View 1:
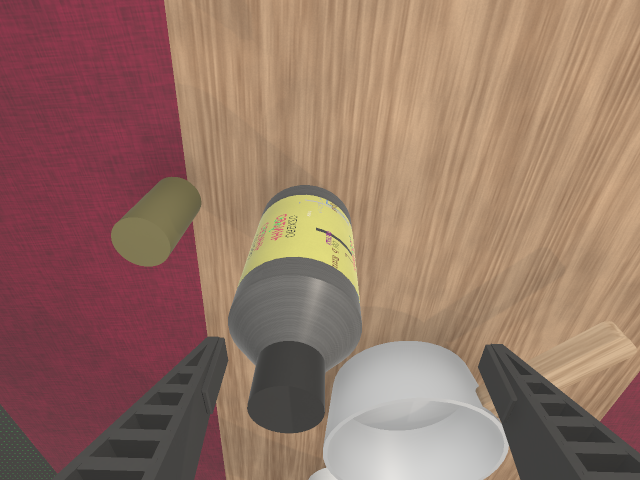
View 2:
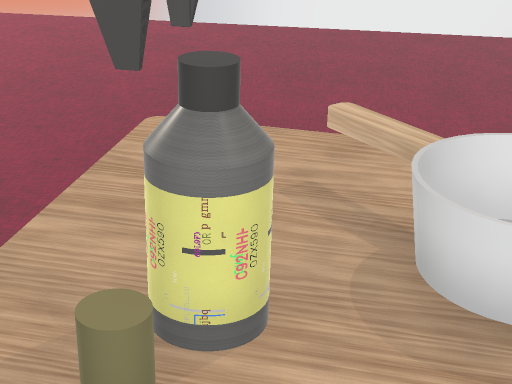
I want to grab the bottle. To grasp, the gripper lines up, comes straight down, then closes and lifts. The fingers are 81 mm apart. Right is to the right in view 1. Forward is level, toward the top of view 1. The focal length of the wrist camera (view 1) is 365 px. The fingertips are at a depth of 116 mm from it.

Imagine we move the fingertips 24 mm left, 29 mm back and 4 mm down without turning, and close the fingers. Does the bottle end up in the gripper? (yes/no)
yes
